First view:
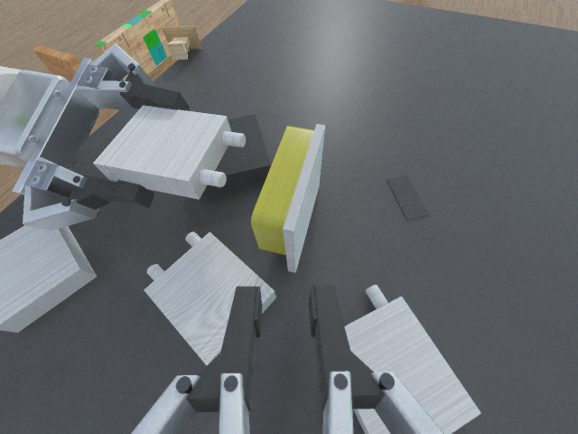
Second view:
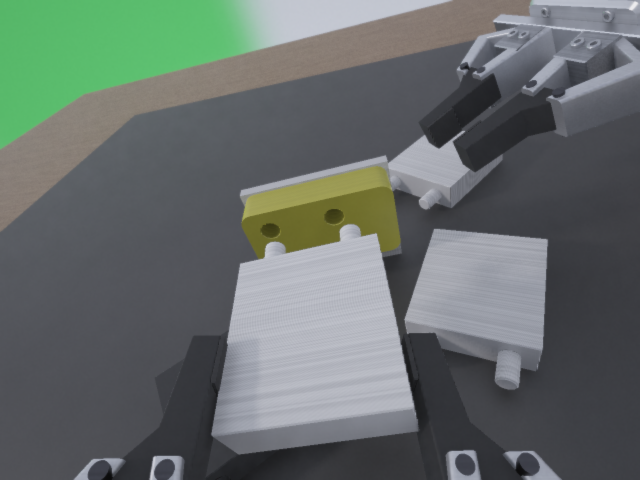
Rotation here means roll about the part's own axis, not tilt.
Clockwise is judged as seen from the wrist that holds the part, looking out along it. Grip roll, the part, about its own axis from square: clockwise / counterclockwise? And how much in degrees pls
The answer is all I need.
16° counterclockwise
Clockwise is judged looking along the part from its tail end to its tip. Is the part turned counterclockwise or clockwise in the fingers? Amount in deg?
16° counterclockwise
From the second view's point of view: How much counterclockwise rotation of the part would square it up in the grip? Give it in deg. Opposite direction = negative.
-16
